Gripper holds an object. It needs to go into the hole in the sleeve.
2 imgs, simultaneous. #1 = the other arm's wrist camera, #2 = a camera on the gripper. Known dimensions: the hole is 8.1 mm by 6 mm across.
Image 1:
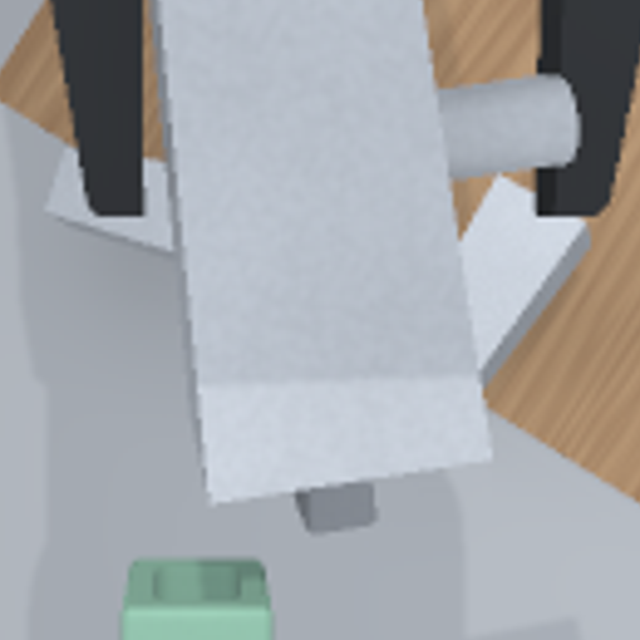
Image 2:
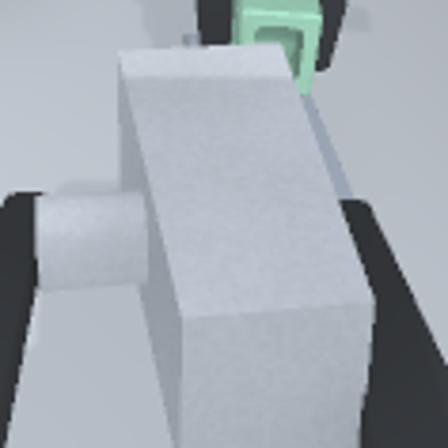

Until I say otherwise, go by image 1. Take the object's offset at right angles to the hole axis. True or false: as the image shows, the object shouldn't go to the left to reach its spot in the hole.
False
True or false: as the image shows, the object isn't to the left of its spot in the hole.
True
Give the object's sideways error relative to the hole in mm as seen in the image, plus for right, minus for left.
+9.6 mm
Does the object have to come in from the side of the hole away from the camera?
Yes
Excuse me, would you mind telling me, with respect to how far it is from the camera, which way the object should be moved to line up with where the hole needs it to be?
Nearer the camera
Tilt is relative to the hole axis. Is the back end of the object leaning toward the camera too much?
Yes
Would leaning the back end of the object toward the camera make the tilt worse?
Yes
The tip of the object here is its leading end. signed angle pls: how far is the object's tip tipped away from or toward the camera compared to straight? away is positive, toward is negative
+8°
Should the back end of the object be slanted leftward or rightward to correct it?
It should be slanted rightward.
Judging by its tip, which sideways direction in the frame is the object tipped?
Right
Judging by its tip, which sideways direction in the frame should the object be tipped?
Left
